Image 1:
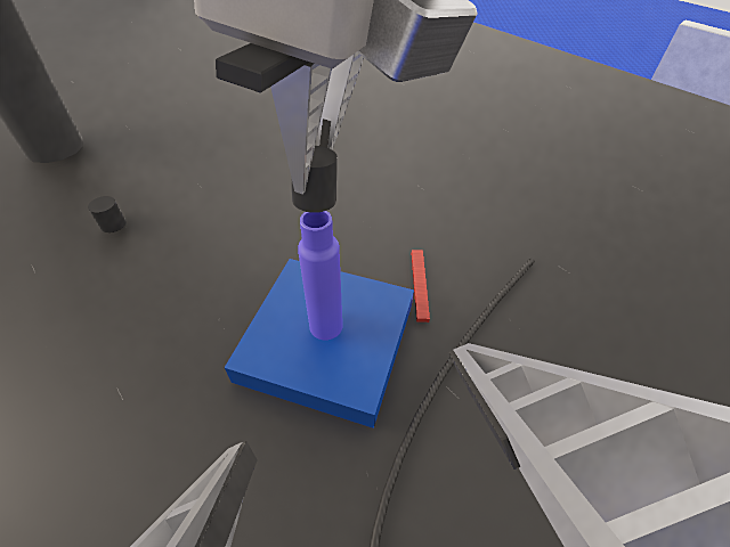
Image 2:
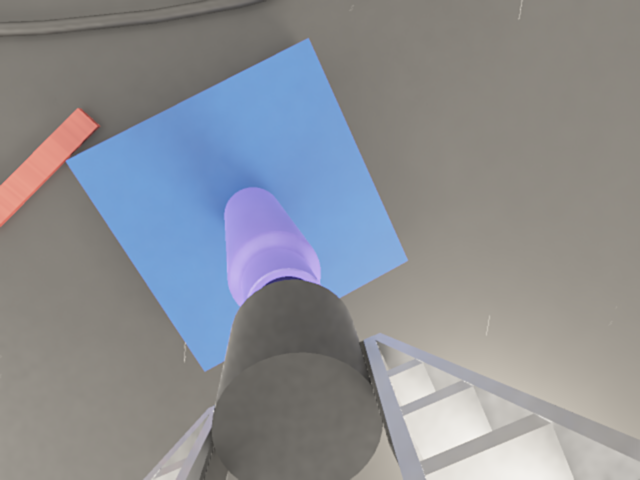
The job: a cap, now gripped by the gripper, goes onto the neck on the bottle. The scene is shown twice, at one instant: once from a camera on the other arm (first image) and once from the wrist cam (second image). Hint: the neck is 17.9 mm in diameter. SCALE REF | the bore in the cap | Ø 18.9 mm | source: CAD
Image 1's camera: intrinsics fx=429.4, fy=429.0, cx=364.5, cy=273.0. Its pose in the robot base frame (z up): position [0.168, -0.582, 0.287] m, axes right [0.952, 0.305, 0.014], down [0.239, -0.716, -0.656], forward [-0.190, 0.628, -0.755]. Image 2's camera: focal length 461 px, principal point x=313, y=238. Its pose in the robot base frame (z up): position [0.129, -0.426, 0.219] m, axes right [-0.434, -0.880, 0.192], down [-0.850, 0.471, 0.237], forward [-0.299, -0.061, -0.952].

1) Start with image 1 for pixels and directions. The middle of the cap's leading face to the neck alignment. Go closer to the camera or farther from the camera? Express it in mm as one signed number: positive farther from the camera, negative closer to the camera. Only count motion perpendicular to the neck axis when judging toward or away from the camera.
-0.8

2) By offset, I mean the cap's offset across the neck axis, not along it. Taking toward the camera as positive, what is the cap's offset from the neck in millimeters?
-0.8 mm

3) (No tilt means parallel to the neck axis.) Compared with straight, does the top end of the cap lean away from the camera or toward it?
away

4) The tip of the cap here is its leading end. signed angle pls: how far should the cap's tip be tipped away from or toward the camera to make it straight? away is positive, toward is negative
+6.4°
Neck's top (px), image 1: x=315, y=219
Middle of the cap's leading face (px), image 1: x=314, y=200
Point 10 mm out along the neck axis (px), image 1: x=314, y=205
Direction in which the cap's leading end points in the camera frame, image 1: [-0.07, 0.74, 0.67]
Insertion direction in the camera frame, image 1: [-0.01, 0.66, 0.75]
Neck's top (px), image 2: x=286, y=308
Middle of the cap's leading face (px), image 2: x=293, y=336
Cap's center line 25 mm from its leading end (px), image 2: x=298, y=425
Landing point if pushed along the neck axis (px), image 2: x=284, y=311
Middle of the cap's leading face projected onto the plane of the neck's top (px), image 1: x=315, y=218
